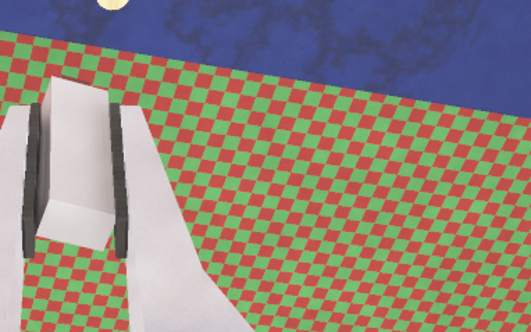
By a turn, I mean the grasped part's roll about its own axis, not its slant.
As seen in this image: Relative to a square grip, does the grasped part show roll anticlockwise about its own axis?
no
